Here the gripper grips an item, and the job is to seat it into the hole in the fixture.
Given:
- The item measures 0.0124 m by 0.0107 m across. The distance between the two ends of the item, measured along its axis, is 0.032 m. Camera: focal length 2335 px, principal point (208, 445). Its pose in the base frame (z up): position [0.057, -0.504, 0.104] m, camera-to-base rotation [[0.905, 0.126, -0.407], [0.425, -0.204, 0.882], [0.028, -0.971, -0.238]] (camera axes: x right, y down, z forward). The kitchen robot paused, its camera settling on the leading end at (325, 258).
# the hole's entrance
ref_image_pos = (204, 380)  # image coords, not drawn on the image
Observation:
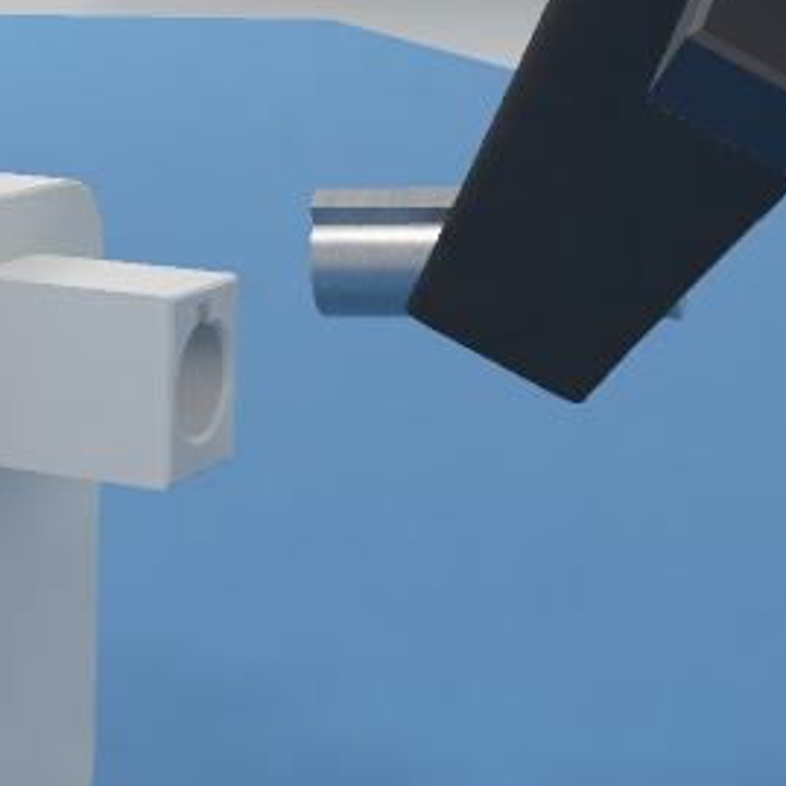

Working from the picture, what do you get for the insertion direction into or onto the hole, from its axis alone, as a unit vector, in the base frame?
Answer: [-1.00, 0.00, 0.00]
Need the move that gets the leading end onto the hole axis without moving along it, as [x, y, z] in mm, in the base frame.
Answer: [0.0, -0.2, -12.8]
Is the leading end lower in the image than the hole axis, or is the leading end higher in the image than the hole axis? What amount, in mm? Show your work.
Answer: Leading end at (325, 258), hole at (204, 380)
Gap along the axis ≈ 11.7 mm
Pushed straight in, it lands at (209, 247)
Its miss has a component of 133.5 px toward the top of the picture
Scale that way ≈ 10.59 px/mm
Offset = 133.5 / 10.59 = 12.6 mm
So: 12.6 mm higher
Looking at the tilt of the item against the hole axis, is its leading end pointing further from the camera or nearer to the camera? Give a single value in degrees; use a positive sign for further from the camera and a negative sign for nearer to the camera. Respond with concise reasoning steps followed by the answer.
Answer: Leading end at (325, 258)
10 mm back along its center line: (432, 258)
If it were straight, that would be at (427, 268)
The difference has a component of 4.8 px further from the camera
At about 3.66 px/mm, that's 4.8 / 3.66 = 1.3 mm
Its rear end leans asin(1.3 / 10) = 7° that way, so its leading end points nearer to the camera
So: -7
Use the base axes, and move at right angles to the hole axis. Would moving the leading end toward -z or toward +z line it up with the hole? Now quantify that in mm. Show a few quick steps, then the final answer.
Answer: Move toward the bottom of the picture ≈ 12.6 mm, along [0.00, -0.20, -0.98]
Move further from the camera ≈ 2.3 mm, along [0.00, 0.98, -0.20]
z: 12.6 × -0.98 + 2.3 × -0.2 = -12.8 mm
So: 12.8 mm -z
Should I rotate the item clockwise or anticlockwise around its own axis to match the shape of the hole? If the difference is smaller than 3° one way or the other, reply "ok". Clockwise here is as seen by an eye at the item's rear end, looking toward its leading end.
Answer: clockwise
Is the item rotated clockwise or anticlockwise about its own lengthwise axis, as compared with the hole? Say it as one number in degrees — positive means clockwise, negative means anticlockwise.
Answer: -32
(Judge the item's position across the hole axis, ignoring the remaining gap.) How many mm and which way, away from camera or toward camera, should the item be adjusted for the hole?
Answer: 2.3 mm away from the camera.
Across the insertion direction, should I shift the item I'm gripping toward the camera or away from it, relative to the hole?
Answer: I should shift it away from the camera.
